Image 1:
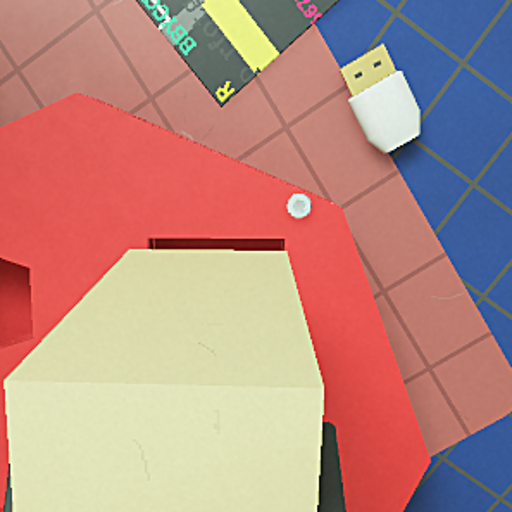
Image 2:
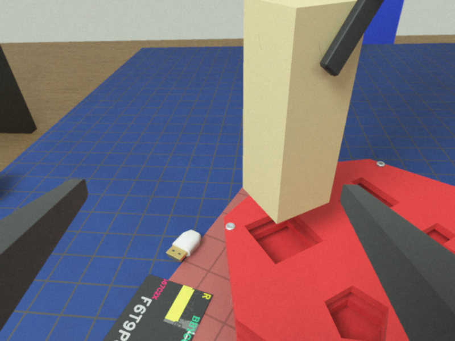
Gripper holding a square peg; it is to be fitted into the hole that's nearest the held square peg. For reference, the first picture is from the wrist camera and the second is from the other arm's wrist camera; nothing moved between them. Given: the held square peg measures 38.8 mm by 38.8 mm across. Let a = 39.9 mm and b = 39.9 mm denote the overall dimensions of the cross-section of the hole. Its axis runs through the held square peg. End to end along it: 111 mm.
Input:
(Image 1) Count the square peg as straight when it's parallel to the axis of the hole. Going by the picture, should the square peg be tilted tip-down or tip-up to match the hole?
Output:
tip-down
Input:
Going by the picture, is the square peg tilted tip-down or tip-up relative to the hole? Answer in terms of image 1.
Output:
tip-up
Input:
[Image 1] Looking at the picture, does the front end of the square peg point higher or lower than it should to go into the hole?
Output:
higher
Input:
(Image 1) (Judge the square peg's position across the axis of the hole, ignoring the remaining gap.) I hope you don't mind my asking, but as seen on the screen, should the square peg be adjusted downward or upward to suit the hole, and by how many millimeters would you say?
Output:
Downward, 1 mm
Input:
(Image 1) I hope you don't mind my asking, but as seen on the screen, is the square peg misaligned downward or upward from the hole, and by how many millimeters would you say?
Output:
Upward, 1 mm
